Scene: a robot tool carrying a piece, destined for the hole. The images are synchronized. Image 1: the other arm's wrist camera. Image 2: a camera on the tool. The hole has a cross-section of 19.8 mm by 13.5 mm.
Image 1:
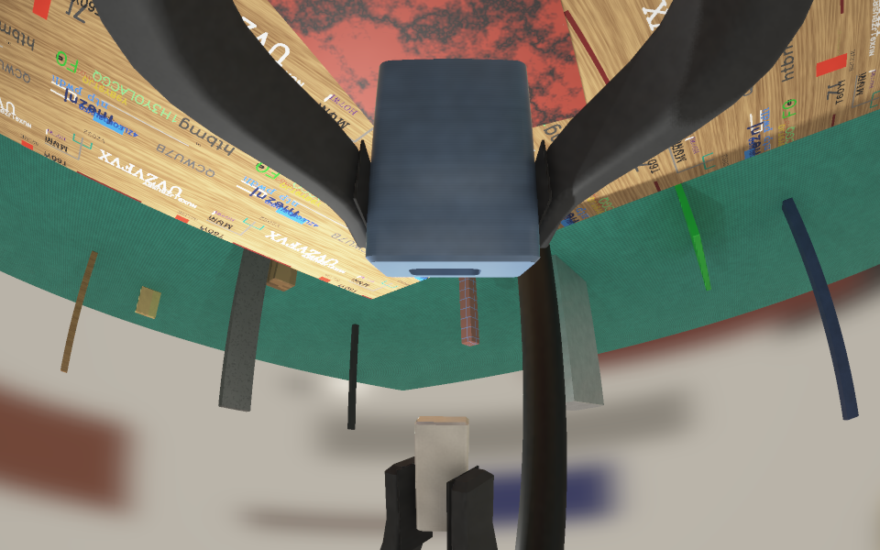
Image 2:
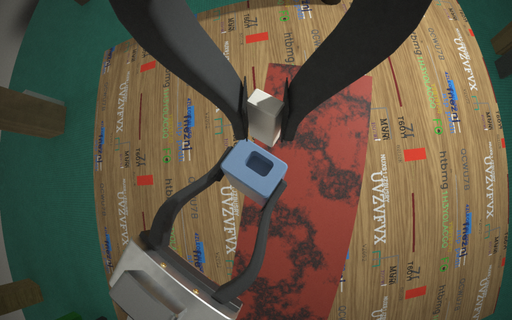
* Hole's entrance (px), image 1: [445, 272]
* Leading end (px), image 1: [442, 419]
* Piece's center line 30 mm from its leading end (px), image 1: [442, 511]
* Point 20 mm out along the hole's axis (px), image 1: [445, 344]
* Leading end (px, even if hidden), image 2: [264, 135]
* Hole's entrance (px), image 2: [259, 163]
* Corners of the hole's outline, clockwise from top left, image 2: [253, 149], [275, 163], [265, 178], [242, 163]
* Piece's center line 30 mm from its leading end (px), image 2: [265, 108]
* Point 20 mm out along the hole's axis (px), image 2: [258, 154]
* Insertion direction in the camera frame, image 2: [-0.01, 0.33, 0.95]
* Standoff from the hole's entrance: 42.2 mm
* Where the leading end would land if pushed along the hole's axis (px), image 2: [263, 159]
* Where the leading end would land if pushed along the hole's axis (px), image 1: [442, 274]
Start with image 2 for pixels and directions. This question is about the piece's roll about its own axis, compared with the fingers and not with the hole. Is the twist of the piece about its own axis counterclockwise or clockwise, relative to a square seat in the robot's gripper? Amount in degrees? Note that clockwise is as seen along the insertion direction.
Clockwise, 30°
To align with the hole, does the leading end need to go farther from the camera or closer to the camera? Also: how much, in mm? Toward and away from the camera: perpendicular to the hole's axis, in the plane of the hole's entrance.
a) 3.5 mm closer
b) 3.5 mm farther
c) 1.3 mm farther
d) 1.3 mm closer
a
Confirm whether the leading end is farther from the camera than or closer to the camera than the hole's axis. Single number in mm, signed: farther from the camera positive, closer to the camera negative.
3.5
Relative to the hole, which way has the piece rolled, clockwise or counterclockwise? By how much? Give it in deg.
Counterclockwise, 2°
